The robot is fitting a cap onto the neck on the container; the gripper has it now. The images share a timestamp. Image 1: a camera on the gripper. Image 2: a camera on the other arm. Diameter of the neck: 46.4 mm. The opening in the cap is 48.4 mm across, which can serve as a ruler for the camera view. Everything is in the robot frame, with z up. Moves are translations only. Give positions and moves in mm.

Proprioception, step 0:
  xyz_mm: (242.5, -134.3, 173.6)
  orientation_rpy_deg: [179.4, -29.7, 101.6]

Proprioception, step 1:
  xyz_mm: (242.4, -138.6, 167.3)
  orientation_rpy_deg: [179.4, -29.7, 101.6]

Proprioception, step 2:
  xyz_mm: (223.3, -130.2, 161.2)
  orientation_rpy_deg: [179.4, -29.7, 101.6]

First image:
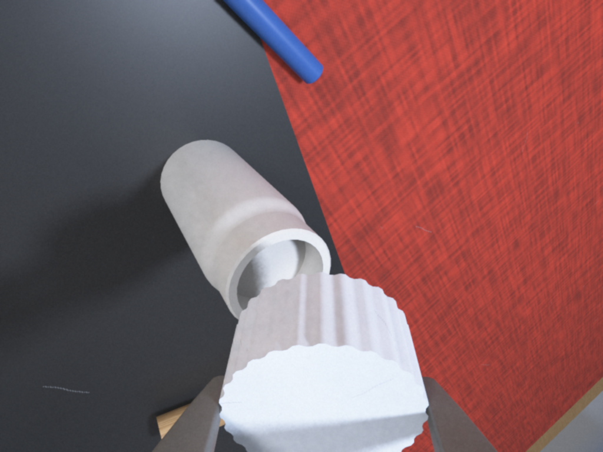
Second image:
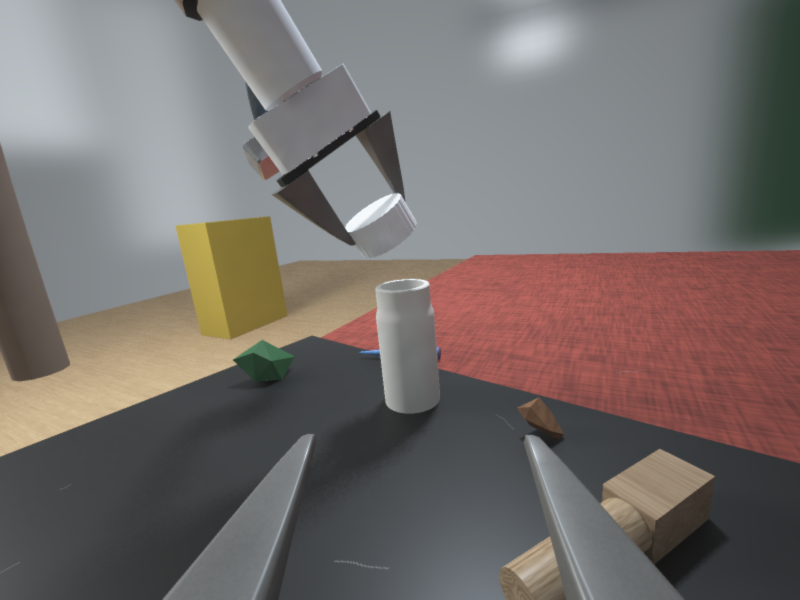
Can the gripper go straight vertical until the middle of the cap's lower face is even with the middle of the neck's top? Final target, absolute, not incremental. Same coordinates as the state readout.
(223.3, -130.2, 121.3)
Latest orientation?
[179.4, -29.7, 101.6]
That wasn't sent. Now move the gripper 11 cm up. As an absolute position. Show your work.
Now at (223.3, -130.2, 161.2)
Move by (0.0, 0.0, 110.0)
x: 223.3 + 0.0 = 223.3
y: -130.2 + 0.0 = -130.2
z: 161.2 + 110.0 = 271.2
Answer: (223.3, -130.2, 271.2)
